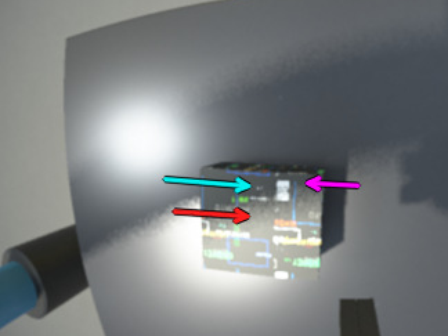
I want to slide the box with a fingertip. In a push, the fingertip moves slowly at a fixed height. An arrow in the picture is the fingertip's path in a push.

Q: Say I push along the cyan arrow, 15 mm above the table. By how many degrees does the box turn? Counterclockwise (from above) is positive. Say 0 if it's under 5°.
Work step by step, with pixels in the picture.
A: The push goes from (165, 179) to (248, 186).
In the picture, it goes mostly right.
The center of mass is at (265, 216).
The push's line passes above the center of mass.
Pushing right, above the center of mass, turns it clockwise.
Answer: -14
